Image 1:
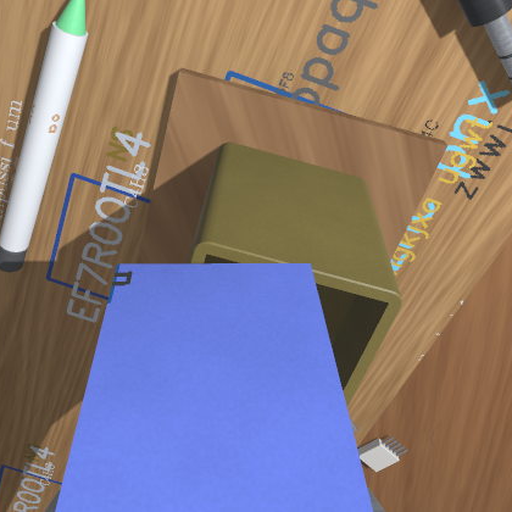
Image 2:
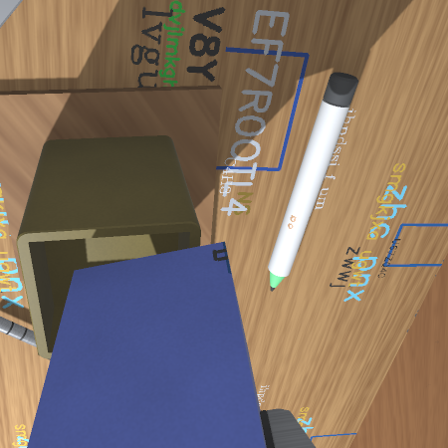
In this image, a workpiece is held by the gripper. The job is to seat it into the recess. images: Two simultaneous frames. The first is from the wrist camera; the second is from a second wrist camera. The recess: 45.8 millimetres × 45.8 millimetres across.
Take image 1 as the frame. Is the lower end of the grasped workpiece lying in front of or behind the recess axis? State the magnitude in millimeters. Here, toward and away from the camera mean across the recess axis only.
6.3 mm in front
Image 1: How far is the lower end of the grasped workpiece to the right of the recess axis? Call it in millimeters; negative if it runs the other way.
-14.6
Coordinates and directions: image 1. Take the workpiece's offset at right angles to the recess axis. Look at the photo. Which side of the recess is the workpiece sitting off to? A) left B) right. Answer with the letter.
A
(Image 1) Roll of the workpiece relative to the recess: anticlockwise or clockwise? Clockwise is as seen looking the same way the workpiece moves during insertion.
anticlockwise
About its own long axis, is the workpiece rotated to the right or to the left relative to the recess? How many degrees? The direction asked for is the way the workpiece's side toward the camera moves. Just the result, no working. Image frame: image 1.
13.9° left
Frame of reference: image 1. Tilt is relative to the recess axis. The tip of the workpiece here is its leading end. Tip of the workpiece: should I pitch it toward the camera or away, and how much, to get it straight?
Away, 1.7°
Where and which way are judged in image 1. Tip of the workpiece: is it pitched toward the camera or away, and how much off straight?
Toward, 1.7°
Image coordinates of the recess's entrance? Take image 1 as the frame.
(270, 346)
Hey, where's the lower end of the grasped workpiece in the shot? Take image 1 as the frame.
(214, 334)
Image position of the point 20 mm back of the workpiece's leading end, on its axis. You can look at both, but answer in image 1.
(214, 401)
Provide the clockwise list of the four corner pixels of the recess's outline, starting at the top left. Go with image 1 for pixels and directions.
(206, 253), (389, 303), (325, 424), (168, 383)
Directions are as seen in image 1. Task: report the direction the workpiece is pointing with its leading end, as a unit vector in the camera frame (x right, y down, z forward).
[-0.01, -0.49, 0.87]
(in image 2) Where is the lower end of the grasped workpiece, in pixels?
(166, 310)
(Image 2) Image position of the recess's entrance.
(114, 296)
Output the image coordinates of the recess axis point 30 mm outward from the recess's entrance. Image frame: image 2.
(116, 381)
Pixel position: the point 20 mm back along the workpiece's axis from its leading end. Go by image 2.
(166, 366)
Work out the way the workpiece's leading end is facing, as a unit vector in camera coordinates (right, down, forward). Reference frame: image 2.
[-0.01, -0.49, 0.87]
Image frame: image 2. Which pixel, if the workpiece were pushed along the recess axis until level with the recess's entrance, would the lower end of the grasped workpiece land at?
(164, 299)
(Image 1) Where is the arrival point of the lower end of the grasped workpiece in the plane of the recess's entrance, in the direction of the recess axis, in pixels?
(216, 321)
